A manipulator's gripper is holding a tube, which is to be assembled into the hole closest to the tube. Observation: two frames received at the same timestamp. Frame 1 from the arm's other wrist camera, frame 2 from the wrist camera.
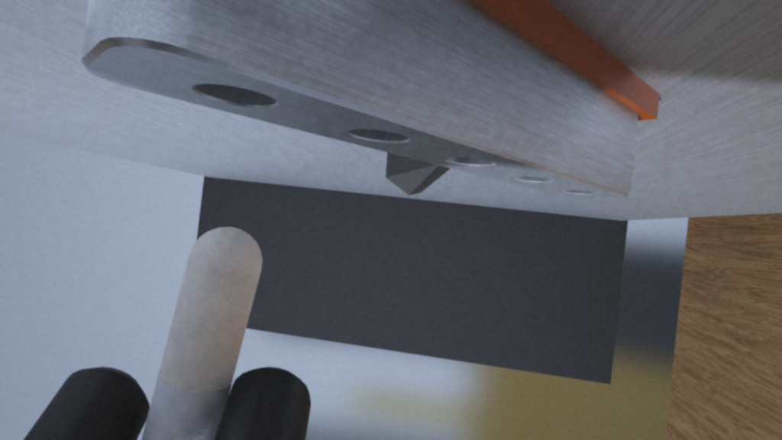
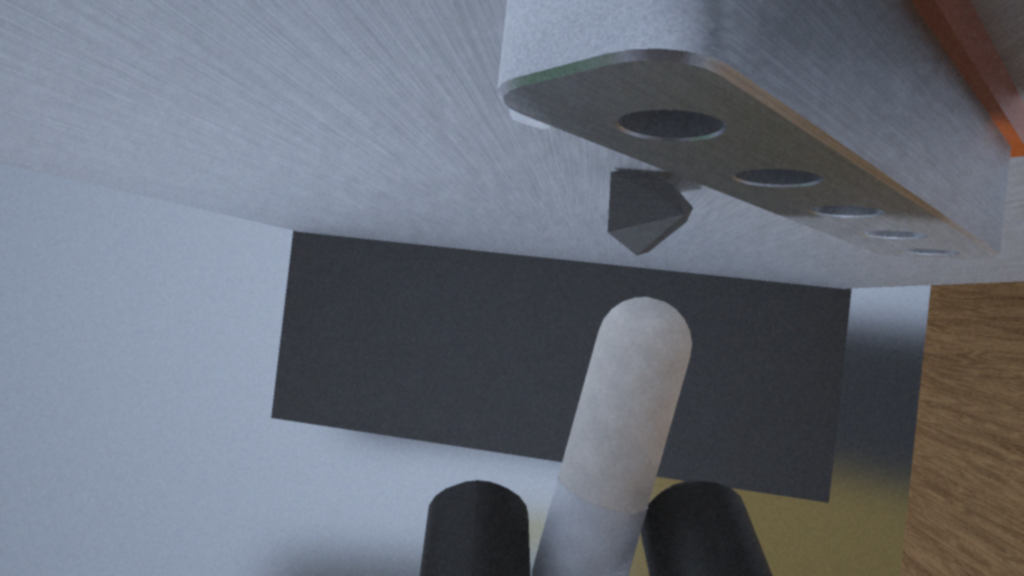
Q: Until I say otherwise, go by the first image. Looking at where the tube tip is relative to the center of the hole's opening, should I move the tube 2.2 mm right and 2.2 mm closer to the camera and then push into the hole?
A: No. That move goes the wrong way. Swing the tube's tail end 7° right and 6° closer to the camera, pivoting on its tip. Move the tube 2.2 mm left and 2.2 mm closer to the camera. Then slide it straight in.
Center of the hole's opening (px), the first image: (236, 96)
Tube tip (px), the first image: (234, 228)
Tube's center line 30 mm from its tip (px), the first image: (191, 394)
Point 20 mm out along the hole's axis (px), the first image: (222, 216)
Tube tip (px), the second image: (656, 299)
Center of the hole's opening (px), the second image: (669, 126)
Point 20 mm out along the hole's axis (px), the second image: (652, 283)
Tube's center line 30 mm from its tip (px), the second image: (595, 516)
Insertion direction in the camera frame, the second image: [0.11, -0.99, 0.01]
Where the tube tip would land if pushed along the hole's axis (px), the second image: (674, 133)
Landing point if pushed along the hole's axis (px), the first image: (249, 102)
